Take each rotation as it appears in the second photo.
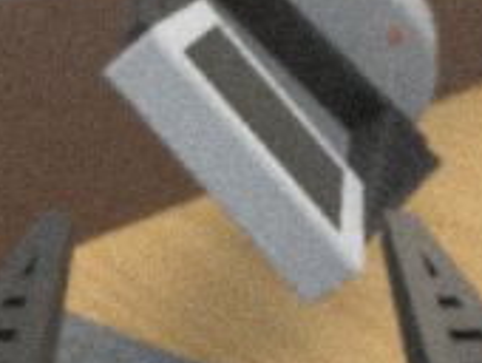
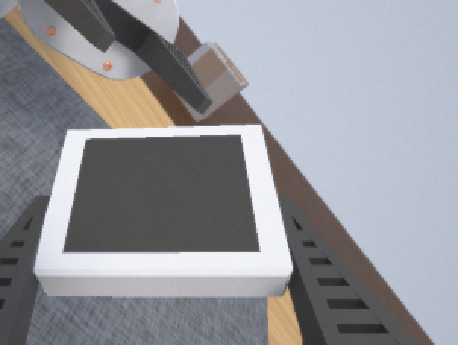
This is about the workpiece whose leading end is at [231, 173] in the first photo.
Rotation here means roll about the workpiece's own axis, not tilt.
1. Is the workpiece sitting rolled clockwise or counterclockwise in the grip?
counterclockwise
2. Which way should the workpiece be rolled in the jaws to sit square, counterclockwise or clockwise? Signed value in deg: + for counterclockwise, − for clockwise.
-4
